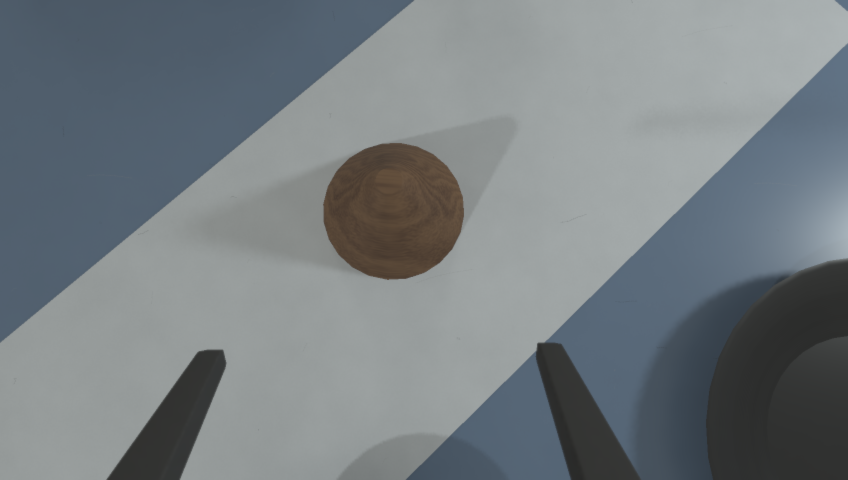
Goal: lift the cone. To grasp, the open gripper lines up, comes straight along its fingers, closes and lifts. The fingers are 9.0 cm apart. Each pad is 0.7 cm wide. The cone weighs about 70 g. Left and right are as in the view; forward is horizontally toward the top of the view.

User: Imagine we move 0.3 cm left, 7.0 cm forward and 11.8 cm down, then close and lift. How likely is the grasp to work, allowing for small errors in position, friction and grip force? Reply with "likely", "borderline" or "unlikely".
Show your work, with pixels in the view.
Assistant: Open fingertips: (306, 216) and (478, 213)
Their height above the table: 3.0 cm
Way in: clear.
The fingers overlap it by 1.2 cm from their tips.
They meet a corner or a slope.
That's too steep for friction to hold.
Answer: unlikely

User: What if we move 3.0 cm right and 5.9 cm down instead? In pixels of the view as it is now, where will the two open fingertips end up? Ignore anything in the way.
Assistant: (352, 354) and (579, 349)

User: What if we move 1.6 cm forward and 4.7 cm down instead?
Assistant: (270, 312) and (508, 307)

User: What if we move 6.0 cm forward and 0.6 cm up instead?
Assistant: (231, 151) and (533, 146)

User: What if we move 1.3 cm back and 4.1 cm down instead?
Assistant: (261, 393) and (513, 387)
